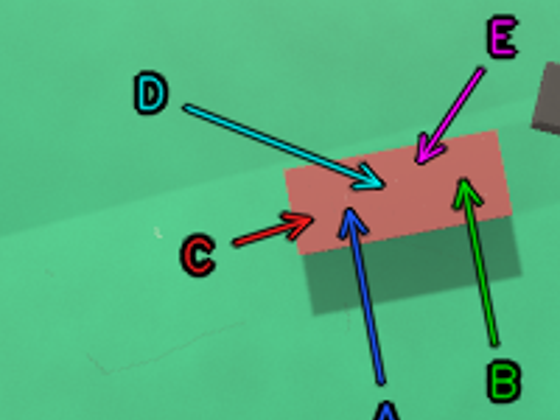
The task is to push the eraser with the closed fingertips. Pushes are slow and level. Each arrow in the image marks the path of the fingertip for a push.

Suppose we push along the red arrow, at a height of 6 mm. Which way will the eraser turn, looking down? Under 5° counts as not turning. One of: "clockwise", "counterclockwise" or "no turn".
no turn
